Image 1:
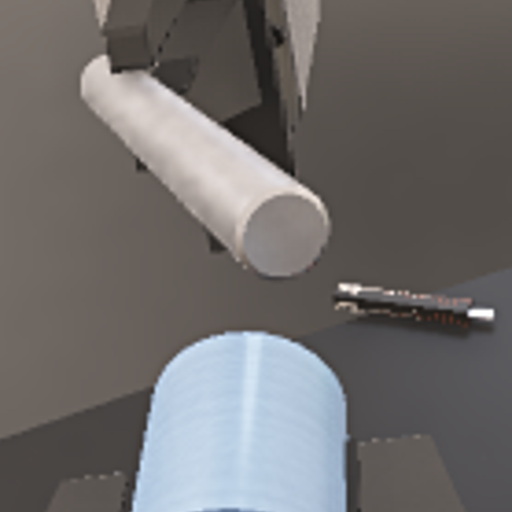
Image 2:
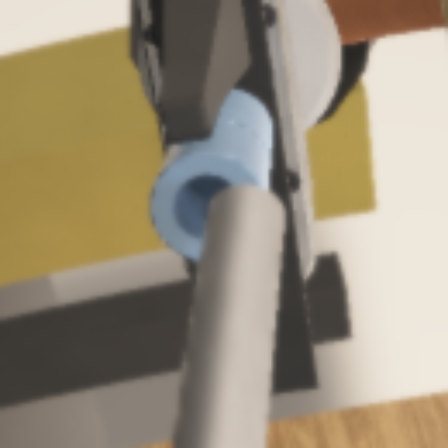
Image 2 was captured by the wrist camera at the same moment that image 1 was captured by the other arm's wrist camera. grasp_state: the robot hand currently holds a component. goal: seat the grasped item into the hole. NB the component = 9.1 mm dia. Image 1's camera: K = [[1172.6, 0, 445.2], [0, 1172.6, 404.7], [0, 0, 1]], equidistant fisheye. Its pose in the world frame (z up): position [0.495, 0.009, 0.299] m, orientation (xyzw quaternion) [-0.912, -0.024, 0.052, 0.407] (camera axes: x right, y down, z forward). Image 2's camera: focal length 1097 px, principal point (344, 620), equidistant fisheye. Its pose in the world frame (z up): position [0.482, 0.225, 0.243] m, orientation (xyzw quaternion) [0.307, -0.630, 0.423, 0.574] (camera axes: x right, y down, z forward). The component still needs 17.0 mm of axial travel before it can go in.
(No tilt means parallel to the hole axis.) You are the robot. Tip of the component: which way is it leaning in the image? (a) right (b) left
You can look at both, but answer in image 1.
a
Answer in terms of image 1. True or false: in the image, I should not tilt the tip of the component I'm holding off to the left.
False
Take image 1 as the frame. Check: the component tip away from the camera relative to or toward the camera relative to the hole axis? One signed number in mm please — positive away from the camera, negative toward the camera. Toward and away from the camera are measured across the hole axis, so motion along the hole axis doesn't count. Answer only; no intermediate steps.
-7.2
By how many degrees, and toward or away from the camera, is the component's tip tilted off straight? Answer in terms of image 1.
12 degrees, toward the camera.
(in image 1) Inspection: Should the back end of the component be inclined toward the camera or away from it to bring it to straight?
The back end should be inclined 12° toward the camera.
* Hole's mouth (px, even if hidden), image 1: (249, 411)
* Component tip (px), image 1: (284, 235)
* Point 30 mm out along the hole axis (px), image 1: (265, 235)
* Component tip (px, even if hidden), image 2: (246, 211)
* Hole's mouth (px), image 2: (207, 207)
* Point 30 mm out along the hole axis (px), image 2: (188, 284)
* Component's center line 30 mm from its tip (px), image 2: (223, 402)
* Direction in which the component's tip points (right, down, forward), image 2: [0.02, -0.88, 0.48]
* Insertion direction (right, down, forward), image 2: [-0.04, -0.61, 0.79]
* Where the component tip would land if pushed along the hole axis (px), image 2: (251, 175)
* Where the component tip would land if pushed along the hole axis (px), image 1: (278, 339)
